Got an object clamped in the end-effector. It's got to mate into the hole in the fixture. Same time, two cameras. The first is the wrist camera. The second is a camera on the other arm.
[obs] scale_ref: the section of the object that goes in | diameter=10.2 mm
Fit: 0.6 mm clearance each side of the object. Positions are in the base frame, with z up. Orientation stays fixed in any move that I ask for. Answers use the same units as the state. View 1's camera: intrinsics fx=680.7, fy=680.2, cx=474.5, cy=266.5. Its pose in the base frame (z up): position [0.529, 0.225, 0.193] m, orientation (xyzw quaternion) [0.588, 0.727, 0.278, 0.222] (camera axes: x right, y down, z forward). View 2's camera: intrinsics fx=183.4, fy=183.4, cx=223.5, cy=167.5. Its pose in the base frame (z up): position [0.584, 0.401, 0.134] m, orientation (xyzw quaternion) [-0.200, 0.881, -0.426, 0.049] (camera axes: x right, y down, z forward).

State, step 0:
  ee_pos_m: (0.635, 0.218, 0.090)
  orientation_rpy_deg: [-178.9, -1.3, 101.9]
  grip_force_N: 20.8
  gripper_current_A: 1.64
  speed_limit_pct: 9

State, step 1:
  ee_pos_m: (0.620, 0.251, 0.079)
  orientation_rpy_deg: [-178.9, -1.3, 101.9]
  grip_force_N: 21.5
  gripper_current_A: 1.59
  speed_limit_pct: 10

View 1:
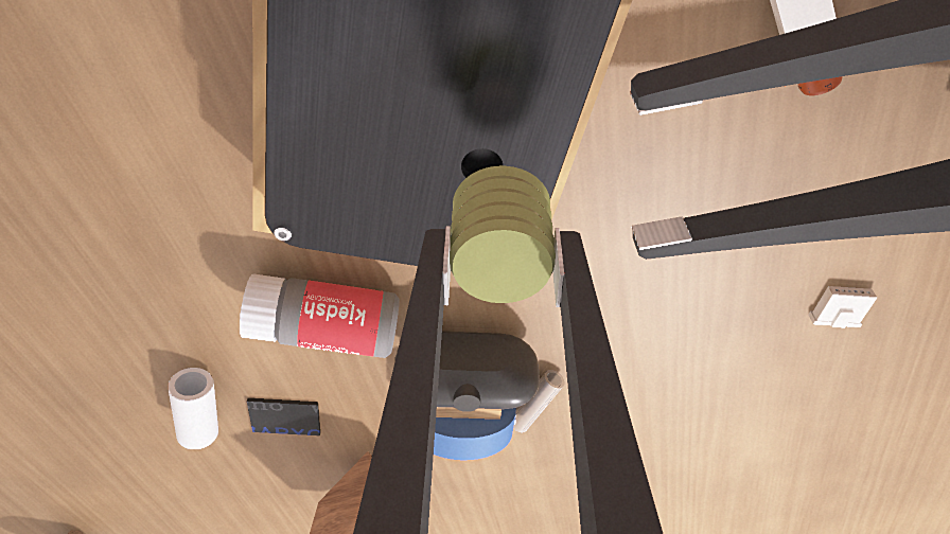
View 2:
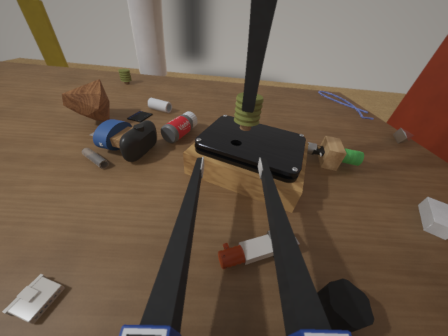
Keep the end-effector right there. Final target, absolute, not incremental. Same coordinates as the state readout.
(0.620, 0.251, 0.079)
